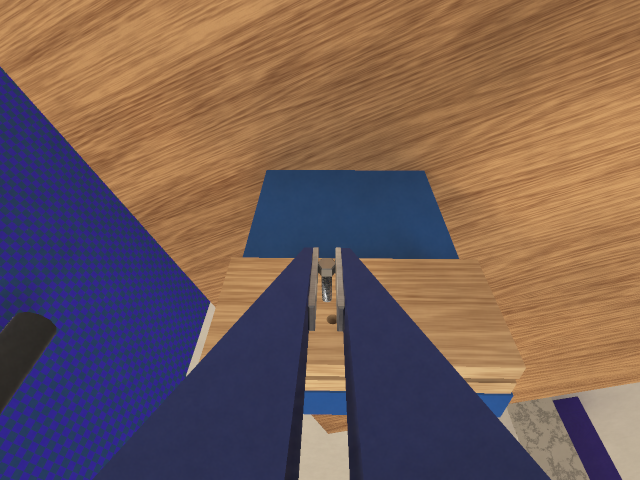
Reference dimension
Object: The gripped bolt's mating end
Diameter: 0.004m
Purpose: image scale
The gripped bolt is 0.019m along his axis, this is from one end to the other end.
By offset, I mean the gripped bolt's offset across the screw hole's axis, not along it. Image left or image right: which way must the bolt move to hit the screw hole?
Image right
